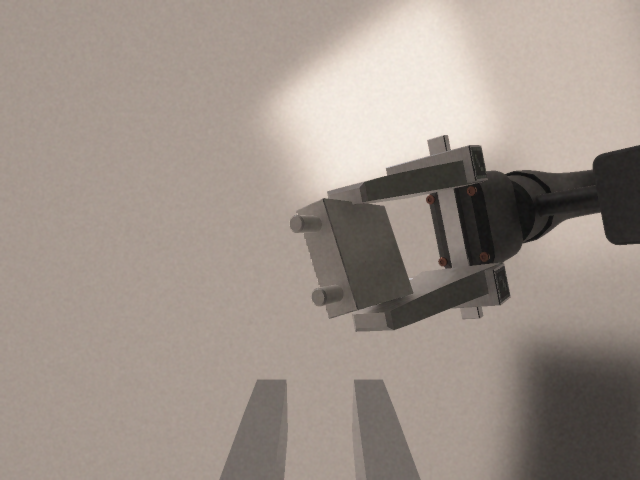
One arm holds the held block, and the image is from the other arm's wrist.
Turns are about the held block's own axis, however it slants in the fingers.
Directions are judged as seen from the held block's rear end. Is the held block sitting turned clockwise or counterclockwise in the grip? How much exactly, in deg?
10° clockwise

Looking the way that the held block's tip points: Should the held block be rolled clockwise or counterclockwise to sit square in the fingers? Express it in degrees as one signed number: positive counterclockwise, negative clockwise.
+10
